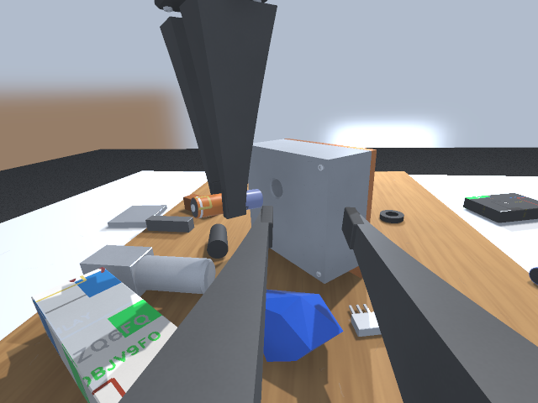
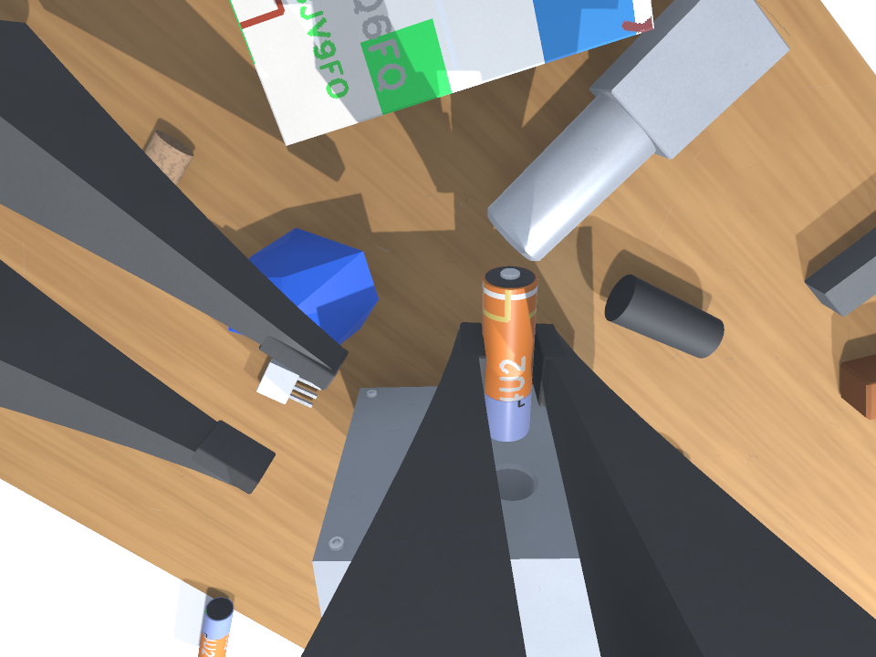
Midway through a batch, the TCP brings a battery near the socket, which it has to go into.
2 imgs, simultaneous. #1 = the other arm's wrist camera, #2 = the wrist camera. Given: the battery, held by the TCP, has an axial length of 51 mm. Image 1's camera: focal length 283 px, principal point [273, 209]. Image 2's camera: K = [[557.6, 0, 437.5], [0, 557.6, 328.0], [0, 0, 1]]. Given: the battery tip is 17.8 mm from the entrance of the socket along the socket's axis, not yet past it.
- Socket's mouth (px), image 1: [276, 188]
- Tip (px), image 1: [258, 198]
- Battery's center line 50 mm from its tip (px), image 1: [194, 207]
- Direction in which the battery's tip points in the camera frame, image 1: [0.81, -0.15, 0.57]
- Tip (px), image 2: [505, 426]
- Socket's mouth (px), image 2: [510, 481]
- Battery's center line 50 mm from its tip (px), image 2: [510, 276]
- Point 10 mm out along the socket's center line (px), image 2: [511, 455]
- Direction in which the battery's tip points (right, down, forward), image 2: [0.04, 0.86, 0.50]
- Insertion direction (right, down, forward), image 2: [0.03, 0.91, 0.42]
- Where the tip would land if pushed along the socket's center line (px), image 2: [504, 473]
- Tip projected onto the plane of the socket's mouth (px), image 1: [277, 193]

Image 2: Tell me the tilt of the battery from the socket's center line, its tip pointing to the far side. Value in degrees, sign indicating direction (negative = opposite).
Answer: 6

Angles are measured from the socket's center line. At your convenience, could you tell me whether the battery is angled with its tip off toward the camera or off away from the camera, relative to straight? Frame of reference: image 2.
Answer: Away

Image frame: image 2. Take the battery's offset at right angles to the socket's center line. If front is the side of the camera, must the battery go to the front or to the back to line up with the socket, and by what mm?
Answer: To the front, 3 mm.

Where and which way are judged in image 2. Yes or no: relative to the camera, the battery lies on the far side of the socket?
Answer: Yes

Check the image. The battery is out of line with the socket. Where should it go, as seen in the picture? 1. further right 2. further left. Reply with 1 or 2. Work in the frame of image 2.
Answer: 1

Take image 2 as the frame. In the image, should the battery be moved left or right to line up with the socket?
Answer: Right
